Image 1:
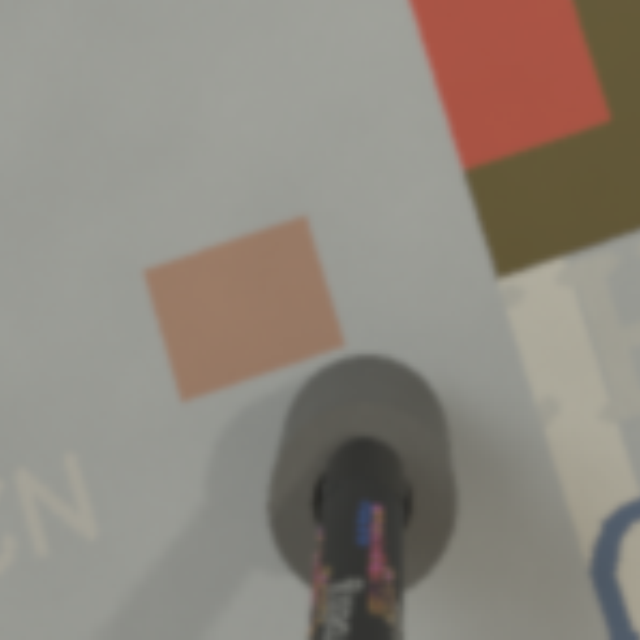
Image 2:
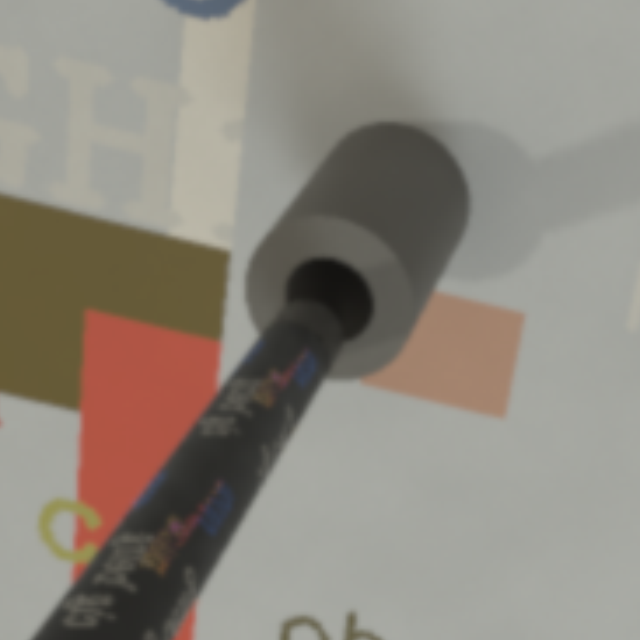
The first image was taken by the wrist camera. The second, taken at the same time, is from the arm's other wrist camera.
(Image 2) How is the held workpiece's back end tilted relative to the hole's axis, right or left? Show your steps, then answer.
Leading end at (307, 334)
50 mm back along its center line: (232, 448)
If it were straight, that would be at (192, 513)
The difference has a component of 46.9 px right
At about 9.2 px/mm, that's 46.9 / 9.2 = 5.1 mm
Its back end leans asin(5.1 / 50) = 6° that way, so its leading end points left
So: right
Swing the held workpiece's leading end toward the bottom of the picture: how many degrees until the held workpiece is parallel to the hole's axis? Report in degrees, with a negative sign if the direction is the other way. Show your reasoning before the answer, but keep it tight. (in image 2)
Leading end at (307, 334)
50 mm back along its center line: (232, 448)
If it were straight, that would be at (192, 513)
The difference has a component of 64.8 px toward the top of the picture
At about 8.57 px/mm, that's 64.8 / 8.57 = 7.6 mm
Its back end leans asin(7.6 / 50) = 9° that way, so its leading end points toward the bottom of the picture
So: -9
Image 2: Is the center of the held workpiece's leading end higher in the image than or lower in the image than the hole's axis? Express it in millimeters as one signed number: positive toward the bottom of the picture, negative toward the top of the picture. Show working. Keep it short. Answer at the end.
Leading end at (307, 334), hole at (329, 300)
Gap along the axis ≈ 3.8 mm
Pushed straight in, it lands at (315, 323)
Its miss has a component of 23.7 px toward the bottom of the picture
Scale that way ≈ 7.4 px/mm
Offset = 23.7 / 7.4 = 3.2 mm
So: 3.2
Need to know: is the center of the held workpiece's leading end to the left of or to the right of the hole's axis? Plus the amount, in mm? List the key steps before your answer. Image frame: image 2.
Leading end at (307, 334), hole at (329, 300)
Gap along the axis ≈ 3.8 mm
Pushed straight in, it lands at (315, 323)
Its miss has a component of 16.7 px left
Scale that way ≈ 7.6 px/mm
Offset = 16.7 / 7.6 = 2.2 mm
So: left, 2.2 mm
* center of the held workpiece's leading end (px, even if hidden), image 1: (364, 473)
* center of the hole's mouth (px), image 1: (362, 502)
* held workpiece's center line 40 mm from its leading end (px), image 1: (355, 627)
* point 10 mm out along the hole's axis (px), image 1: (361, 520)
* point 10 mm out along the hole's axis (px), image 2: (310, 330)
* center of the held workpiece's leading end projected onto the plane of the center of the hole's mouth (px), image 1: (365, 467)
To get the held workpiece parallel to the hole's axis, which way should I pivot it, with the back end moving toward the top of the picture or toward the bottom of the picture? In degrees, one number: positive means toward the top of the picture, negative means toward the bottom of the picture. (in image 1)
10
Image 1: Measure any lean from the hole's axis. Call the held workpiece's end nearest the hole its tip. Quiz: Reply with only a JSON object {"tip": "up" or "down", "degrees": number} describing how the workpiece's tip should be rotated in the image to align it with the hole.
{"tip": "down", "degrees": 10}
